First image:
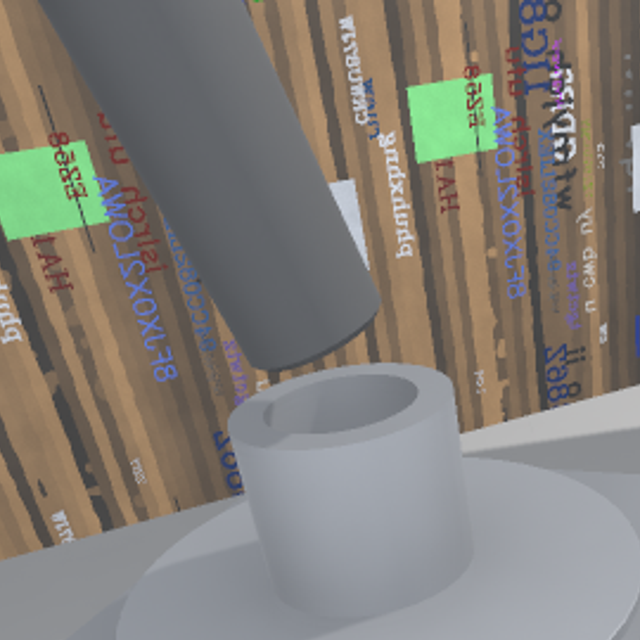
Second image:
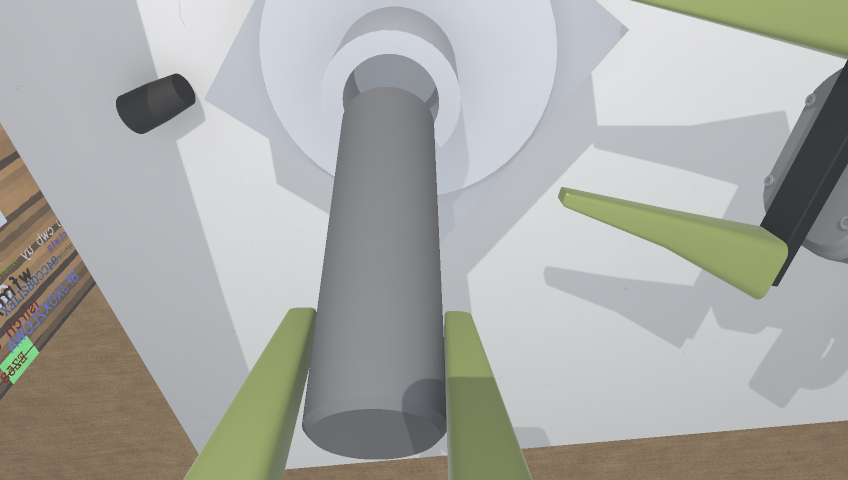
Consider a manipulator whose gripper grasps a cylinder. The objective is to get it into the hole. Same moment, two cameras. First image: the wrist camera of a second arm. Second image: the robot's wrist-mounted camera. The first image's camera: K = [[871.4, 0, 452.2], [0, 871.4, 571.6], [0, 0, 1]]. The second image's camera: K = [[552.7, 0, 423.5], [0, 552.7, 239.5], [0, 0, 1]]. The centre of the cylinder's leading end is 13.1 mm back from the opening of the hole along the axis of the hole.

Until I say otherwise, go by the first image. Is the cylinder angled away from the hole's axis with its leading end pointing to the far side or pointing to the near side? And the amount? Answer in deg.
2.0° to the far side
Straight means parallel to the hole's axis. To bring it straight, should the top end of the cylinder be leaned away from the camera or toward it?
Lean it 2.0 degrees away from the camera.
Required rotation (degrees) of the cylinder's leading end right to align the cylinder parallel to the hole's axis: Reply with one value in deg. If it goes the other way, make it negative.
-15.7
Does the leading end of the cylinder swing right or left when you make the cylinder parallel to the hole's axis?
Left
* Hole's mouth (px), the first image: (340, 402)
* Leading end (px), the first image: (318, 336)
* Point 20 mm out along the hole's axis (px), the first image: (319, 297)
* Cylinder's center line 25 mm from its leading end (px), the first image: (249, 204)
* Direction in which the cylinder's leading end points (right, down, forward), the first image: [0.38, 0.74, 0.56]
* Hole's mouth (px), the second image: (390, 102)
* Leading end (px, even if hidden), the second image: (388, 123)
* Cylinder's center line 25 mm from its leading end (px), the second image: (385, 181)
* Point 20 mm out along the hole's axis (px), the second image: (386, 127)
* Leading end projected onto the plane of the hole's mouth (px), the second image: (390, 107)
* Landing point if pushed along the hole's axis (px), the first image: (332, 403)
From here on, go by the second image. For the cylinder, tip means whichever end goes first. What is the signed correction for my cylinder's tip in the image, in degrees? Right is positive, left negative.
4.3°
